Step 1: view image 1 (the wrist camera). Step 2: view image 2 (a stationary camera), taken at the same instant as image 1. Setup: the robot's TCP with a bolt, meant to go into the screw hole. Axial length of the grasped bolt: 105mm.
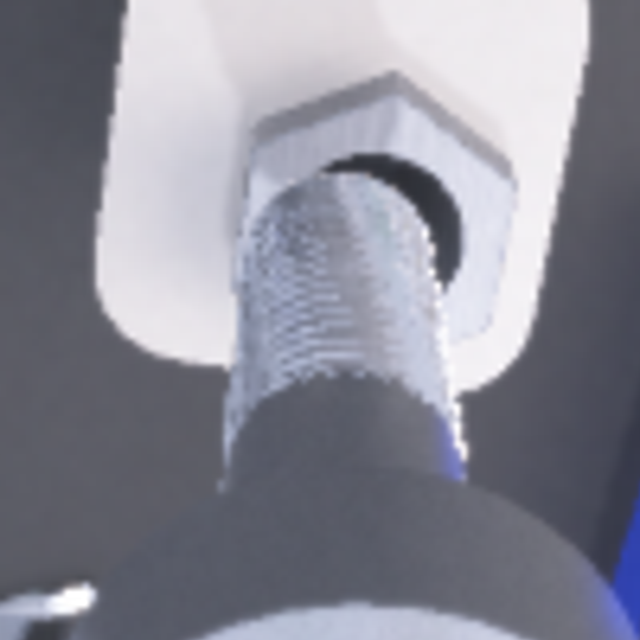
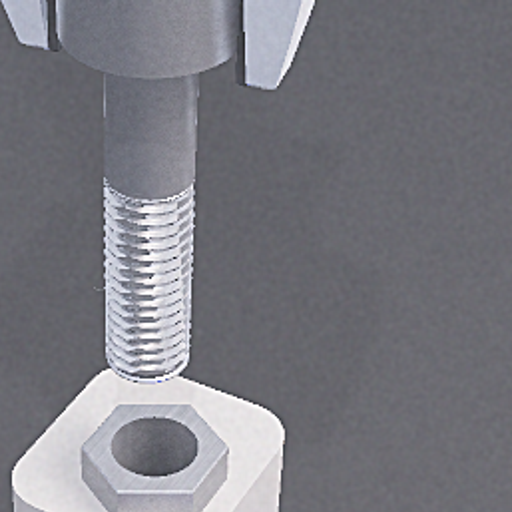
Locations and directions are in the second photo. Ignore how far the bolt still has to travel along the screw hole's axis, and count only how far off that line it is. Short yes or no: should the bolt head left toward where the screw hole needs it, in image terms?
No
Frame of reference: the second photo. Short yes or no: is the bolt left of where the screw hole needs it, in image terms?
Yes
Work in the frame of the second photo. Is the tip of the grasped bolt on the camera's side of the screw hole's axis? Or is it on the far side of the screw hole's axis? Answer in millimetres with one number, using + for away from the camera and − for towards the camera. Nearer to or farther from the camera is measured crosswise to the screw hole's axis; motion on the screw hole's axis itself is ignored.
+7
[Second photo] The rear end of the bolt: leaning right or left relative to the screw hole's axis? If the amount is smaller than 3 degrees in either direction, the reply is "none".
none
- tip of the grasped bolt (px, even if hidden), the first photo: (337, 257)
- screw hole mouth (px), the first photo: (373, 240)
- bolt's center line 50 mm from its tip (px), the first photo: (344, 471)
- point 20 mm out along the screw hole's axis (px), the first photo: (376, 302)
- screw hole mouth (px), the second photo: (154, 446)
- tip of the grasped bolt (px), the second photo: (147, 358)
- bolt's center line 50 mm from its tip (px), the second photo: (149, 182)
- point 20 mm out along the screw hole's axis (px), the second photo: (155, 384)
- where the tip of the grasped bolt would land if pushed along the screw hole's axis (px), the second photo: (147, 427)
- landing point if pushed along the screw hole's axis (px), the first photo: (337, 192)
